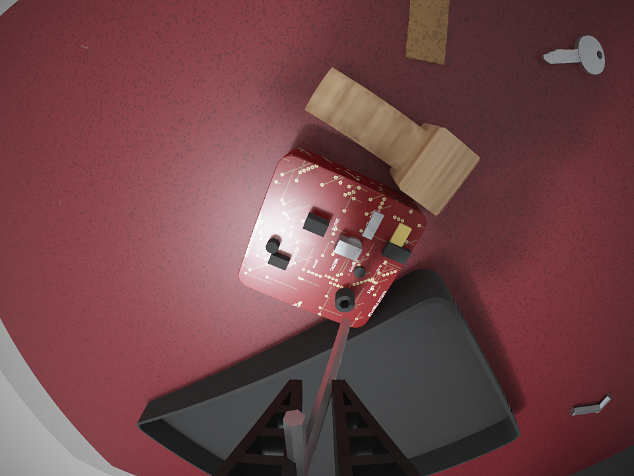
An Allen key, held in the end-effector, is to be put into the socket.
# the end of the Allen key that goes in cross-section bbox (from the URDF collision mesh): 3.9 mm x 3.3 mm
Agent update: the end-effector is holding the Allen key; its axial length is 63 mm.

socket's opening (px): (344, 304)
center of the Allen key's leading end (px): (346, 321)
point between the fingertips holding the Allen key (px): (317, 388)
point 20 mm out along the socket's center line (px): (344, 340)
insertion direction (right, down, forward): [0.08, -0.41, 0.91]

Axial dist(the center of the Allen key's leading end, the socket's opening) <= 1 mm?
no
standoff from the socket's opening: 8 mm
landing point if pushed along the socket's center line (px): (346, 308)
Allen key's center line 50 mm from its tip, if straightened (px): (343, 446)

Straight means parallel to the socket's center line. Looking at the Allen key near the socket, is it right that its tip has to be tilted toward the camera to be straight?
Yes

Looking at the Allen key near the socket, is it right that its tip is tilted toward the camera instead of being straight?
No

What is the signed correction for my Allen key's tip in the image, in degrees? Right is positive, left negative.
-9°

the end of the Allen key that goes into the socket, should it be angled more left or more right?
left

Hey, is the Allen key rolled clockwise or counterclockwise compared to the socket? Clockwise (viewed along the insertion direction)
counterclockwise

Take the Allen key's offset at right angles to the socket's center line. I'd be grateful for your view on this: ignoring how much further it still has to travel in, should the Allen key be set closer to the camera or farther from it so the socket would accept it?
closer

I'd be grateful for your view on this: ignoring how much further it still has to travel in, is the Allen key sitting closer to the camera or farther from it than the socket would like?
farther

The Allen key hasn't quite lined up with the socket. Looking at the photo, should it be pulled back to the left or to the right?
It should be pulled back to the left.
